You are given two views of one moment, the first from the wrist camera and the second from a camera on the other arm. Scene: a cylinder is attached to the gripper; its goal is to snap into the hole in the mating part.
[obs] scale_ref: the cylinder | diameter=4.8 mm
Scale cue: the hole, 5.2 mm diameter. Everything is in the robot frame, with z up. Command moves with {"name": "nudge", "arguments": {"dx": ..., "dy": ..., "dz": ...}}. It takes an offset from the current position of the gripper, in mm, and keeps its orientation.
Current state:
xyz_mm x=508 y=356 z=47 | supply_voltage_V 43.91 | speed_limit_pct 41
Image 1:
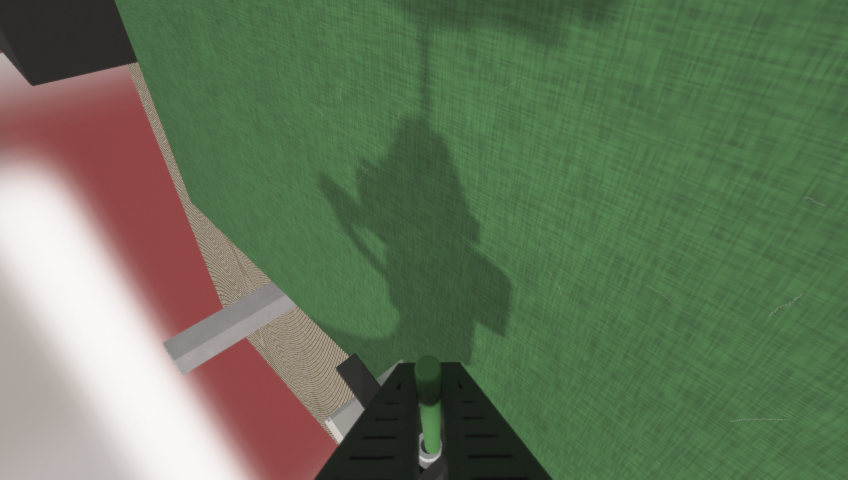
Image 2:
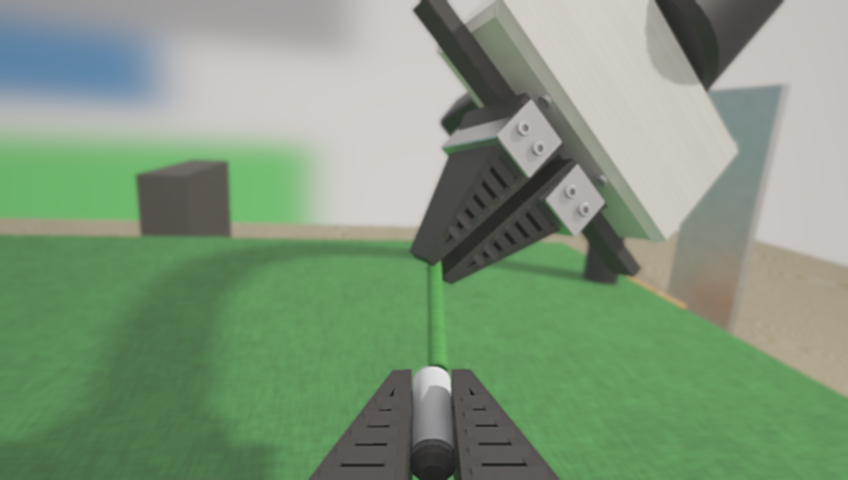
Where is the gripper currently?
x=508 y=356 z=47
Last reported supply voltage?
43.91 V
